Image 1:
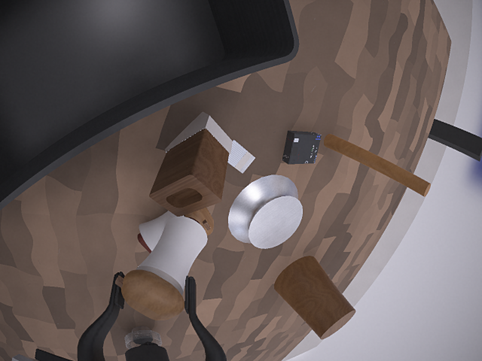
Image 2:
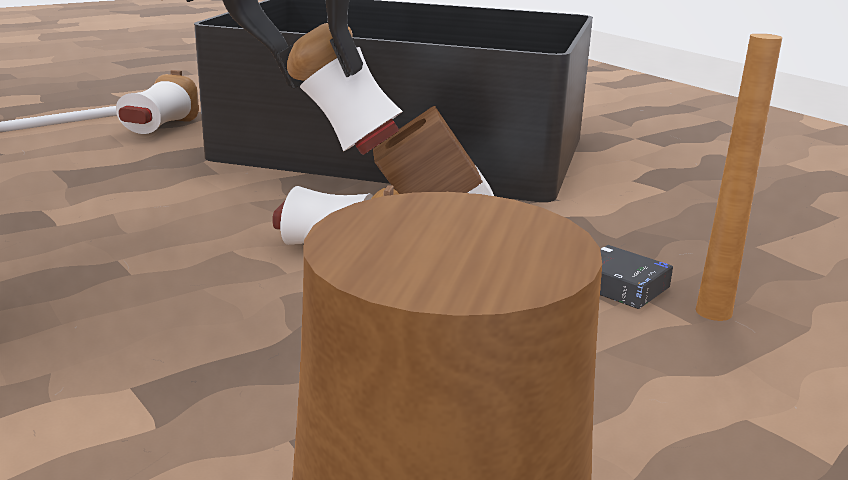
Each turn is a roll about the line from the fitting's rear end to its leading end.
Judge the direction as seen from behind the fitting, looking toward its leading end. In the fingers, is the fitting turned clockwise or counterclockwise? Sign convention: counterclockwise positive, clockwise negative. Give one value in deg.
-28
